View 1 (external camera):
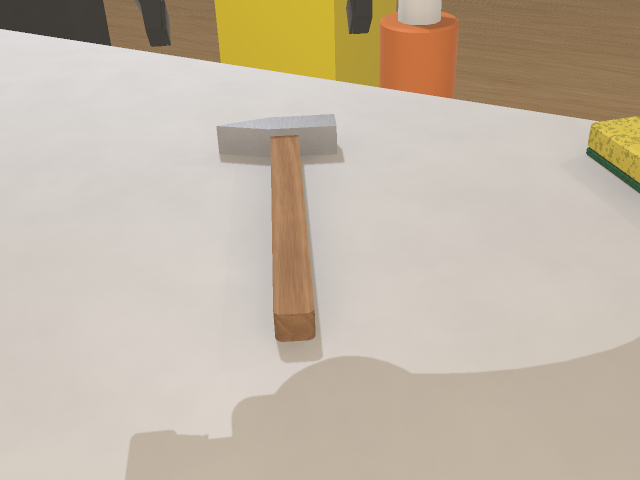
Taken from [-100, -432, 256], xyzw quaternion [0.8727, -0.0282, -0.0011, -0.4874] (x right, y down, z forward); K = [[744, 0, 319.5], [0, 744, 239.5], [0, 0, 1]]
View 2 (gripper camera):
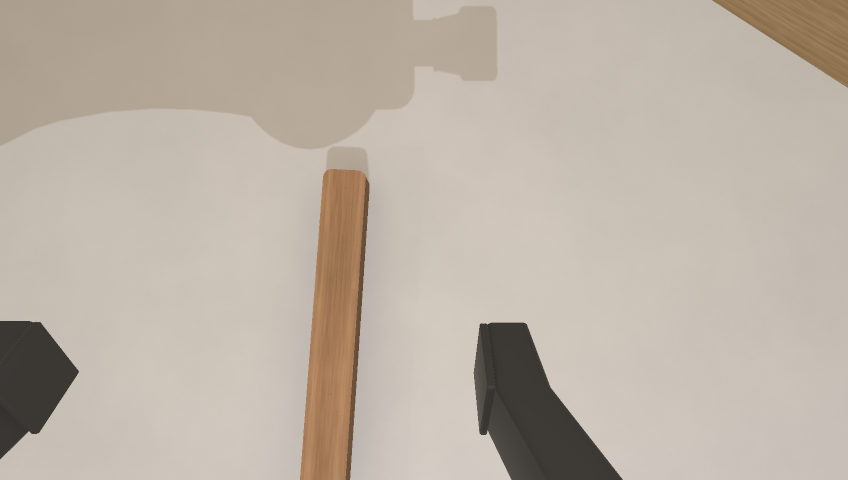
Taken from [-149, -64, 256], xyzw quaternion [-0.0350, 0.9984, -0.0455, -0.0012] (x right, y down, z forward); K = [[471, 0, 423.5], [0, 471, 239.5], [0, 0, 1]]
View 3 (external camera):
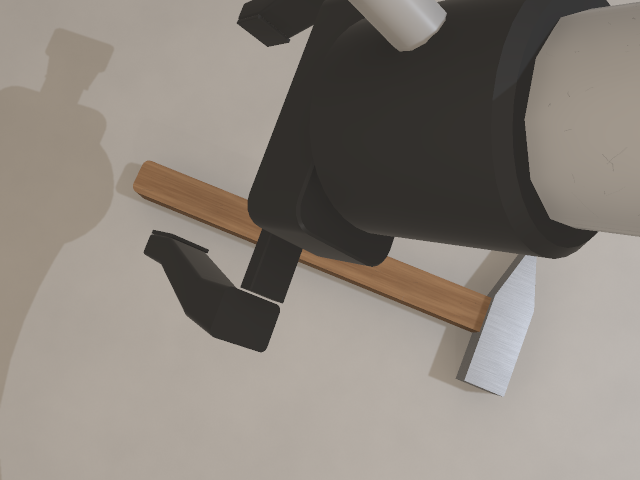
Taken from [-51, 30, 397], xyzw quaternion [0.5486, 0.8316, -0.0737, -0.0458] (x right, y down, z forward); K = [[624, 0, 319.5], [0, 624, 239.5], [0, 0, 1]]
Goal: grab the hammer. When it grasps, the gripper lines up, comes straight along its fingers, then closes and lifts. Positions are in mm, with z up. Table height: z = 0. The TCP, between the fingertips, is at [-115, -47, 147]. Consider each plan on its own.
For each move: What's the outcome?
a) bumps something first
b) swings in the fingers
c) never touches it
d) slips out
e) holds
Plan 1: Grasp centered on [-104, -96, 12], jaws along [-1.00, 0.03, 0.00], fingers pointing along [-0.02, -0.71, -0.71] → b
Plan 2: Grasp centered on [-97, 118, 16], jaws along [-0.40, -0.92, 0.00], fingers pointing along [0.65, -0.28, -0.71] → a
